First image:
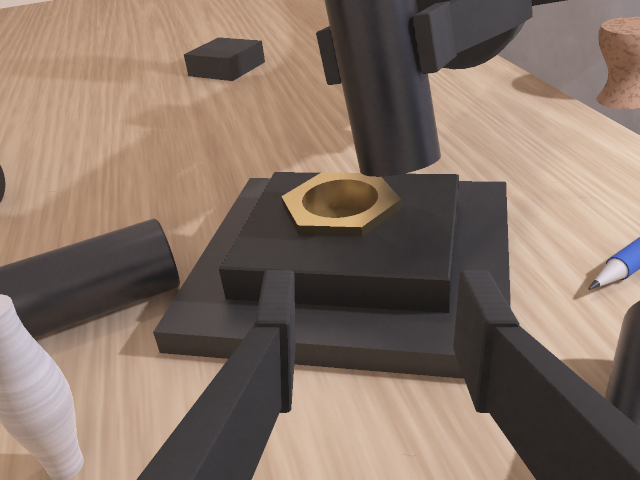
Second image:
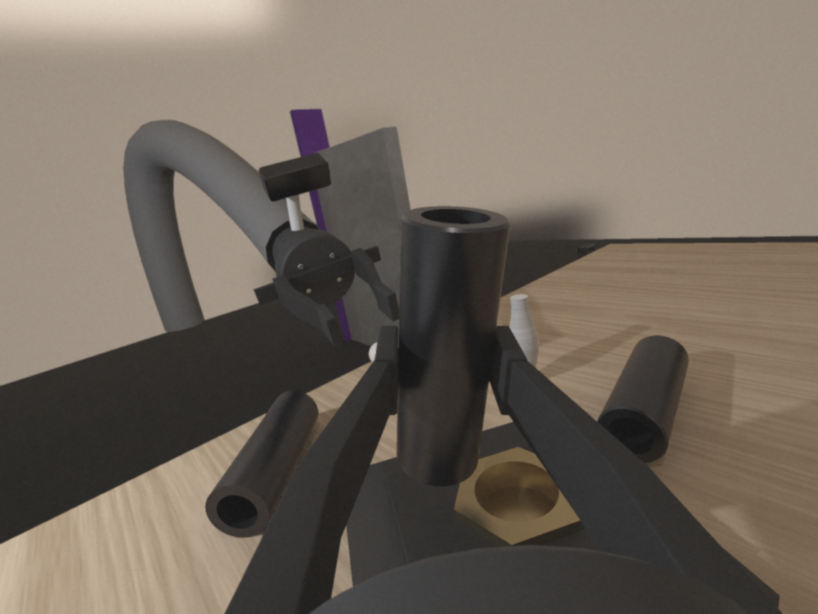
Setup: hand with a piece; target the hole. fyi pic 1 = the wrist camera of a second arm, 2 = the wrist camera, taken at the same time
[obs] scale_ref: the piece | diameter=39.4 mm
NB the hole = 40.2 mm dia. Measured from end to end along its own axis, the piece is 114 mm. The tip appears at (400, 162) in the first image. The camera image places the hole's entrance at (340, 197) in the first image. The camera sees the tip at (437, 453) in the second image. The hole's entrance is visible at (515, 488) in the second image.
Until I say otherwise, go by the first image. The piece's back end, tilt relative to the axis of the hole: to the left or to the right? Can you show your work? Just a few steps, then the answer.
Tip at (400, 162)
50 mm back along its center line: (380, 57)
If it were straight, that would be at (396, 60)
The difference has a component of 14.5 px to the left
At about 2.26 px/mm, that's 14.5 / 2.26 = 6.4 mm
Its back end leans asin(6.4 / 50) = 7° that way, so its tip points to the right
=> Left
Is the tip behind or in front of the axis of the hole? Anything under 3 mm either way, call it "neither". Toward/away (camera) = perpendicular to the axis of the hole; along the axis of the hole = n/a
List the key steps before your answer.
The first image: tip at (400, 162), hole at (340, 197)
The second image: tip at (437, 453), hole at (515, 488)
Let g be the gap along the axis, d the offset away from the first image's camera, and s the offset to the right in the first image
s ≈ 31.2 mm
In the first image it looks 13.8 mm out along the axis: 0.87 g + 0.49 d - 0.03 s = 13.8
In the second image it looks 16.5 mm out along the axis: 0.74 g - 0.56 d - 0.37 s = 16.5
Solving: g = 25.9 mm, d = -15.9 mm
=> In front
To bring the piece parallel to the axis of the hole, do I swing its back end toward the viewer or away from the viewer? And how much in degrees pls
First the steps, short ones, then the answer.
If it were straight, the piece would be seen about 63° from end-on
It's seen about 75° from end-on
Its back end leans 75 - 63 = 12° away from the viewer, so its tip points toward the viewer
=> Toward, 12°
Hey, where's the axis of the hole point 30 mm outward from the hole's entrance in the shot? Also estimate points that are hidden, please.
(335, 145)
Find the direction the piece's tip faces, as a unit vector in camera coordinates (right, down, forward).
[0.22, 0.91, 0.35]
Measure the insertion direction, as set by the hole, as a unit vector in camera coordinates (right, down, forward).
[0.10, 0.83, 0.55]
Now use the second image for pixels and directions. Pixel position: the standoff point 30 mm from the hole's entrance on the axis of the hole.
(509, 436)
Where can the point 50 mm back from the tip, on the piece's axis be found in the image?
(444, 364)
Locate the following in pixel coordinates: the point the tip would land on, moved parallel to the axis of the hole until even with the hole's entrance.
(445, 496)
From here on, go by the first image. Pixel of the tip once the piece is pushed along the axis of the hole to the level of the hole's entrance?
(401, 208)
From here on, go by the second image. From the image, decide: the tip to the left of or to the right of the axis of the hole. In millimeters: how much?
Left, 34.8 mm
